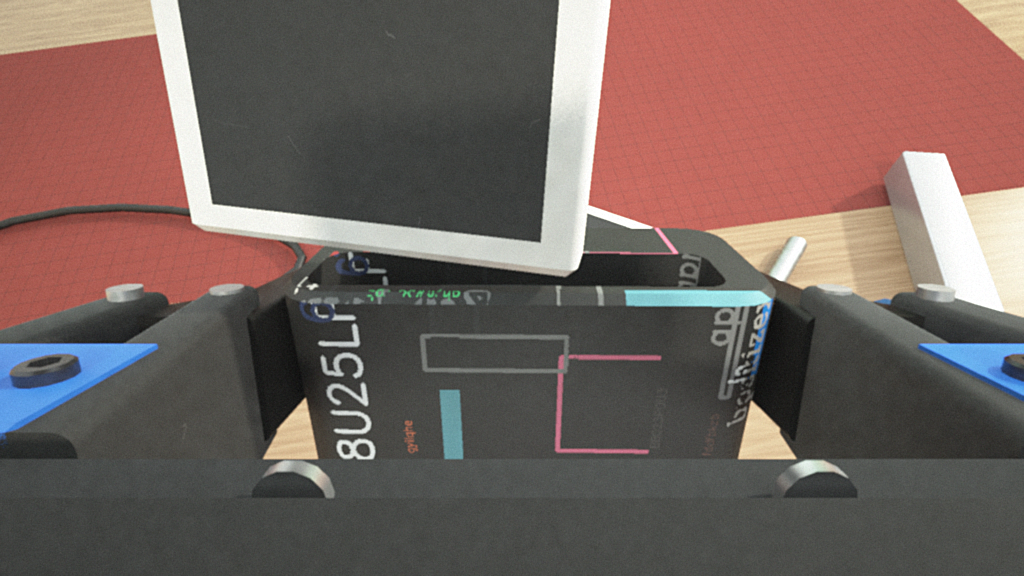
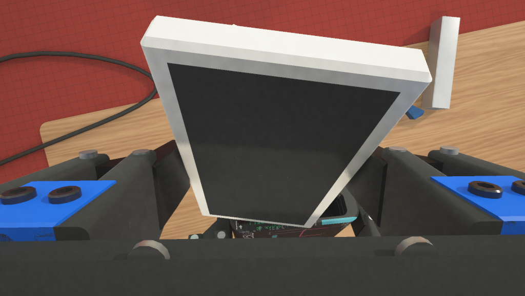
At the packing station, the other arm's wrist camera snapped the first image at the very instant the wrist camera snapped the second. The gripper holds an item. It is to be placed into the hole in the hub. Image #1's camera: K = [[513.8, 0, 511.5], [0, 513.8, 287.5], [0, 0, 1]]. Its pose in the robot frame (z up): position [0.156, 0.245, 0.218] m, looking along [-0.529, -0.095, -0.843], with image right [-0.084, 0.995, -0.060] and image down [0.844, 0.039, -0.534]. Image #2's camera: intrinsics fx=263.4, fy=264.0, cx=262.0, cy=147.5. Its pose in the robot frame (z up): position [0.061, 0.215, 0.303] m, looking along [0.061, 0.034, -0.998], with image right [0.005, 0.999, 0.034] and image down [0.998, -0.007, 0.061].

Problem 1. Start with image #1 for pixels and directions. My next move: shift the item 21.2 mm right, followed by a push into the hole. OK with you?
No. Tilt the item's tail end 3 deg left, pivoting on its tip. Turn it 12 deg counterclockwise, as seen from its tail end. Then make that move, and guide it straight in.

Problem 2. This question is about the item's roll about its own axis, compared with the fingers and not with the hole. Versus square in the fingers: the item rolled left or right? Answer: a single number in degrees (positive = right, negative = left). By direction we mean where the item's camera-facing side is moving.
-6
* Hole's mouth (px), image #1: [515, 268]
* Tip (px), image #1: [383, 244]
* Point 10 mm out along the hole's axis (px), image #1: [515, 209]
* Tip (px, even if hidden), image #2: [257, 213]
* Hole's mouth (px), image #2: [291, 208]
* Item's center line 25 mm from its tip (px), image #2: [260, 197]
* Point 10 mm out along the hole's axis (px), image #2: [293, 202]
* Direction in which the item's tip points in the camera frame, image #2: [-0.08, 0.53, 0.84]
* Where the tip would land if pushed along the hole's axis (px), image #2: [257, 216]
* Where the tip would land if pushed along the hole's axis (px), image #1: [386, 273]
